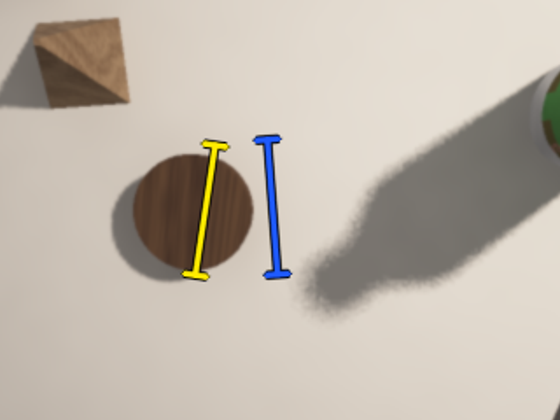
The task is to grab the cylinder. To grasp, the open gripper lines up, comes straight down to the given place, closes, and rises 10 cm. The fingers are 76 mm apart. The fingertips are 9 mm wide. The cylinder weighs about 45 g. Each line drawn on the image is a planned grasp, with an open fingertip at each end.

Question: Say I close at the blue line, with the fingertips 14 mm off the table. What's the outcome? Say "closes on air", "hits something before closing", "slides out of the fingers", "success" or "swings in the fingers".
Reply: closes on air
